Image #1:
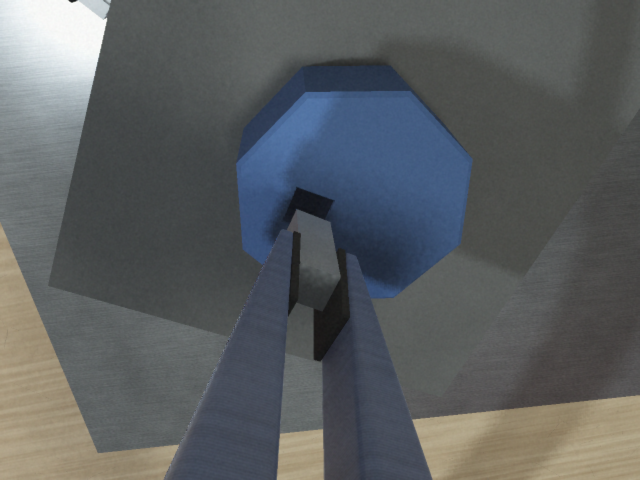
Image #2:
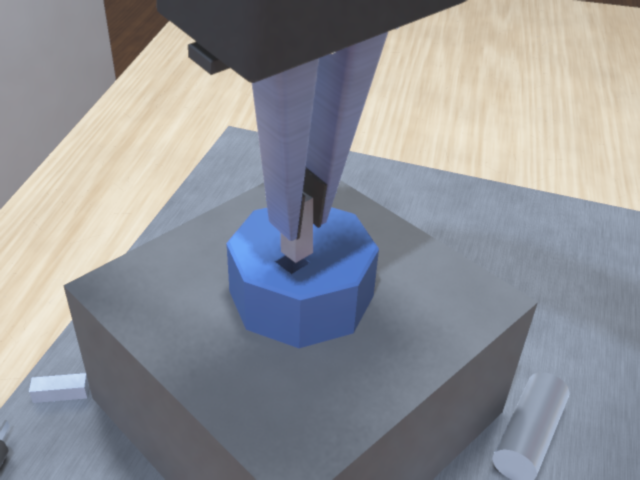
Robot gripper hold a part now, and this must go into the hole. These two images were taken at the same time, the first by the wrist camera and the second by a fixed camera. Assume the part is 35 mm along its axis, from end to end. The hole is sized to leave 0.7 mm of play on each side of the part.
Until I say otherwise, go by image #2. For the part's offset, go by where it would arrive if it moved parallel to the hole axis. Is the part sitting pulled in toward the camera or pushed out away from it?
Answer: Pulled in toward the camera, 2.0 mm.
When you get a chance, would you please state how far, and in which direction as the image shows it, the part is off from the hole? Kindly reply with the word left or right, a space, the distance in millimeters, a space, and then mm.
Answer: right 2.3 mm
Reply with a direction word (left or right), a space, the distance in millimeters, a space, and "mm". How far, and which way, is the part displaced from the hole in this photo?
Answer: right 2.3 mm
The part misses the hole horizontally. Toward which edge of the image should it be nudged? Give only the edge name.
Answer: left
